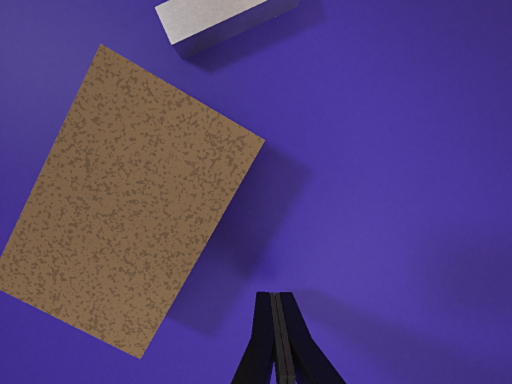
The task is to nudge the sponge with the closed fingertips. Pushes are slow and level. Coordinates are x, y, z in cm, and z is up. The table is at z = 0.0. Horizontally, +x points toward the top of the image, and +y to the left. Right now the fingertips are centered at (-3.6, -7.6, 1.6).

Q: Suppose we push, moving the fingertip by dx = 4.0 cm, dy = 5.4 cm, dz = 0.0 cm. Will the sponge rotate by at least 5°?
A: No

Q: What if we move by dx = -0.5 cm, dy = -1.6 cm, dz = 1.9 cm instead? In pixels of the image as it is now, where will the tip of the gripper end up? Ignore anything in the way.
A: (324, 346)

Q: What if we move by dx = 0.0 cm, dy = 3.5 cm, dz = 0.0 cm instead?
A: (190, 302)
